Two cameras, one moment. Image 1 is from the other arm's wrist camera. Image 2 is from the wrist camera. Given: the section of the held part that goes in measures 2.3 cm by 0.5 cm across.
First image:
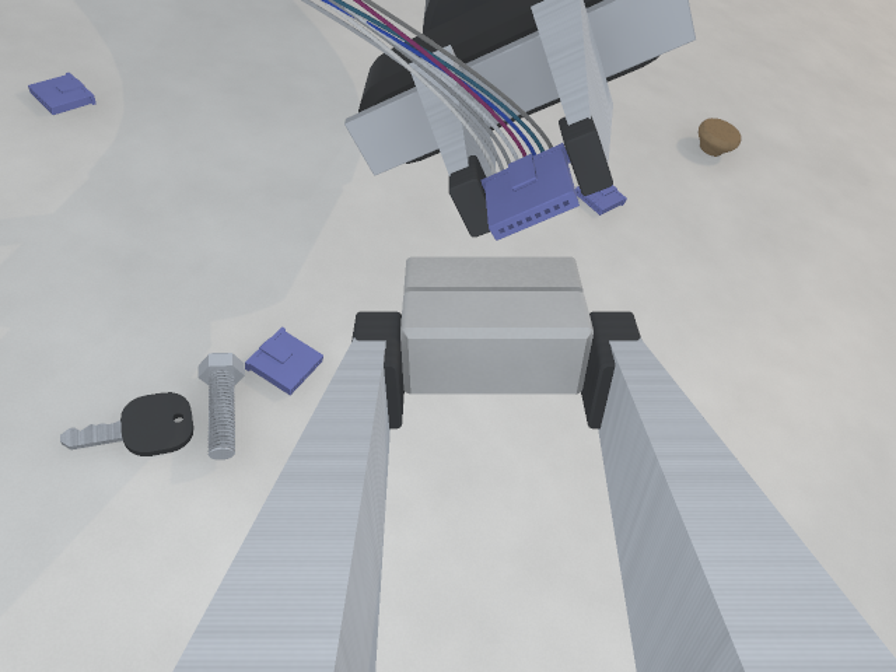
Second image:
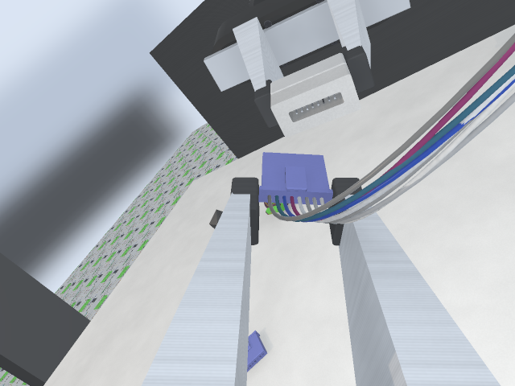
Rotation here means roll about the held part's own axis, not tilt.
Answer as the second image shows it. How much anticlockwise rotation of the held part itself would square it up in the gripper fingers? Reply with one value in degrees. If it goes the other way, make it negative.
3.3
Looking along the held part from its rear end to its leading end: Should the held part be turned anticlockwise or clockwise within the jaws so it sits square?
anticlockwise
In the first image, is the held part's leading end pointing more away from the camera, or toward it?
toward
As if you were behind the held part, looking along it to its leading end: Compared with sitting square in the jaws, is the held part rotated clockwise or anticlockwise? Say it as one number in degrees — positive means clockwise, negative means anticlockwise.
3.3
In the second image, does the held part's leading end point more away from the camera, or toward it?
away
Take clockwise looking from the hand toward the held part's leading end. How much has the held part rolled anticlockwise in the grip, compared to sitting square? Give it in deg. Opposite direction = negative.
-3.3
